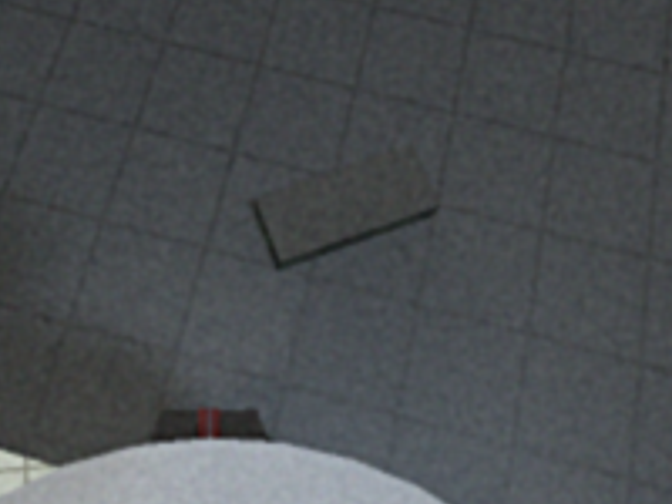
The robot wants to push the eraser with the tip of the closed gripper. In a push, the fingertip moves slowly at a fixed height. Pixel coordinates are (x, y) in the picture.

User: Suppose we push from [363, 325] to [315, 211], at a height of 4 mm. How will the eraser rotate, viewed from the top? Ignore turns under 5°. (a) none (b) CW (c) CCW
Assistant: b
